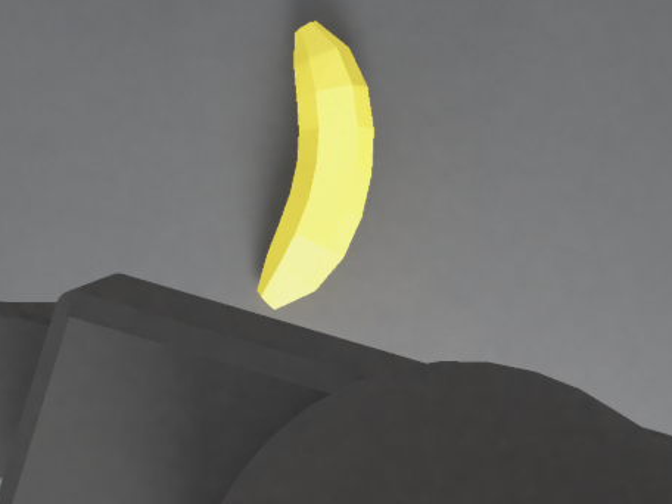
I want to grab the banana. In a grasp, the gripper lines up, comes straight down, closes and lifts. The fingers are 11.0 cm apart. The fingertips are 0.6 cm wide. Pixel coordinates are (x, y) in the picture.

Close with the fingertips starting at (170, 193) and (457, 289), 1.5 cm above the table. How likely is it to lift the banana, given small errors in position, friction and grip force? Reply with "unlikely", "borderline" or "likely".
borderline
